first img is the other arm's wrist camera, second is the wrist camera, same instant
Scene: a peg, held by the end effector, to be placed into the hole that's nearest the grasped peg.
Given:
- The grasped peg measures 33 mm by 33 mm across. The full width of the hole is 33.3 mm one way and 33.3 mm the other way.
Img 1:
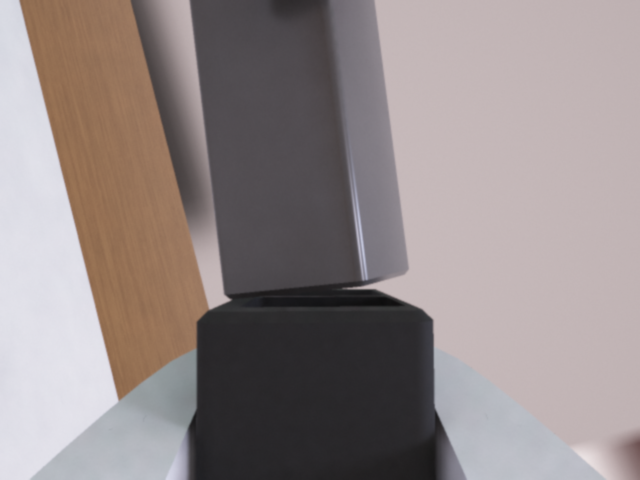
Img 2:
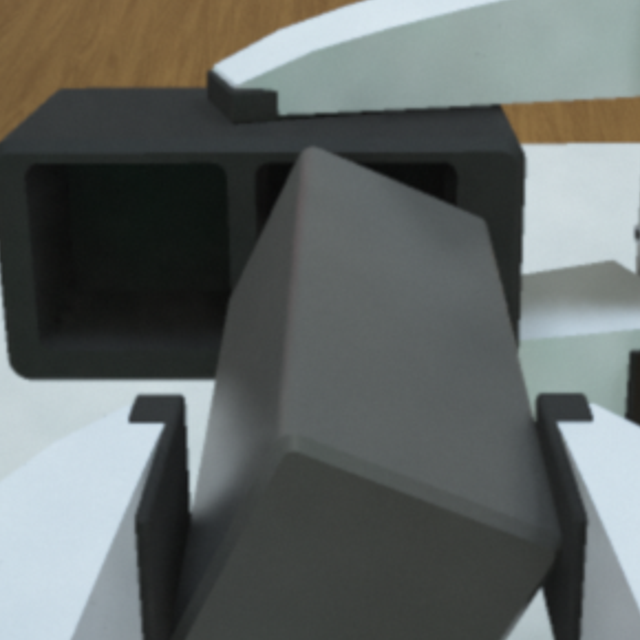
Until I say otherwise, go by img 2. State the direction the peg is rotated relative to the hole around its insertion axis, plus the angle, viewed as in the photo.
clockwise, 25°
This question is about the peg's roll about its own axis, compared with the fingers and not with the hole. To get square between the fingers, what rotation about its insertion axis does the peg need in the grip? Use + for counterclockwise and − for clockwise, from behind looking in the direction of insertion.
25°
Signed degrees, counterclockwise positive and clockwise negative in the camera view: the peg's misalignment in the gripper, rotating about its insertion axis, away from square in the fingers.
-25°
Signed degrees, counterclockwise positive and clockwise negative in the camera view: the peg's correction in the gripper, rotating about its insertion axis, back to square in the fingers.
25°
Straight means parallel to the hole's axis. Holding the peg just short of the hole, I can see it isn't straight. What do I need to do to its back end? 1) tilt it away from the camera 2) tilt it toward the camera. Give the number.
2
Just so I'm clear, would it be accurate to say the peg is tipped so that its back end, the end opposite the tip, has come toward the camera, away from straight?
No
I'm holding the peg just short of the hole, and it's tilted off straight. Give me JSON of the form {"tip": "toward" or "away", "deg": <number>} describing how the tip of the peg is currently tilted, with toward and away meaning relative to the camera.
{"tip": "toward", "deg": 7}
